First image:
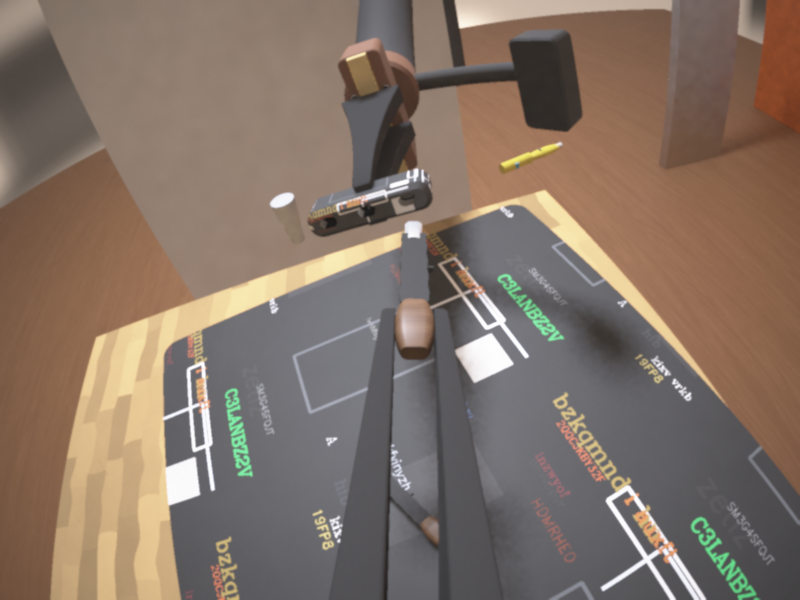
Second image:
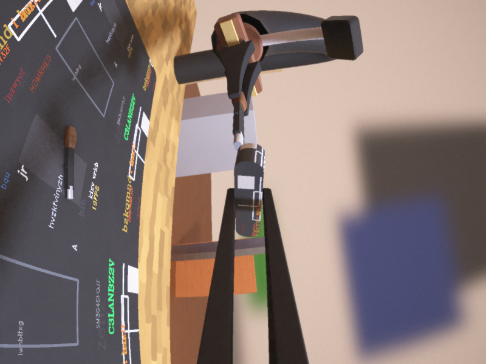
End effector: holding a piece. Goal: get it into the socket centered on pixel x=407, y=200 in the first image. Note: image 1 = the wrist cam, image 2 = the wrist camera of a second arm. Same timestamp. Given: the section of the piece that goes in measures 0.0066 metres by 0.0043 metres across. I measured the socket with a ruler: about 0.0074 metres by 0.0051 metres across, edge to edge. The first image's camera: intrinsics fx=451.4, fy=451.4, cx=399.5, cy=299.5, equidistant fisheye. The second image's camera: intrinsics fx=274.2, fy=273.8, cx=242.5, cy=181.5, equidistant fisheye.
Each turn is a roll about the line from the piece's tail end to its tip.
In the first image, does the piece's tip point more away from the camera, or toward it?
Away
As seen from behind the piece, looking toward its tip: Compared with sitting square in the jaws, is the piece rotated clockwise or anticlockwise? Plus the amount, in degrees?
0°
